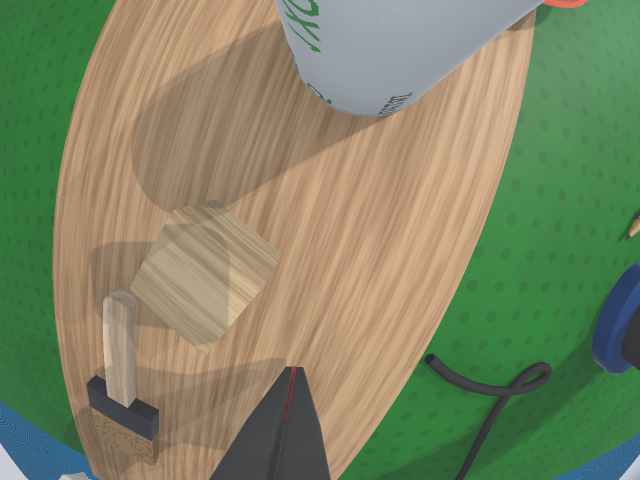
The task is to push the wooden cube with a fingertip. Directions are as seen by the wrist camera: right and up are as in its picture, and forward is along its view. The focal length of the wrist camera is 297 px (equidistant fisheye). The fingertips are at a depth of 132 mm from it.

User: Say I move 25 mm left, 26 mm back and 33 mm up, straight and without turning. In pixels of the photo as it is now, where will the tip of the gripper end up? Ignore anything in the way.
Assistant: [223, 317]

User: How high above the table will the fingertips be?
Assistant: 34 mm

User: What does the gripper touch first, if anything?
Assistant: The wooden cube

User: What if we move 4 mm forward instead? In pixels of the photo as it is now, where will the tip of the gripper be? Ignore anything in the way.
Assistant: [295, 366]
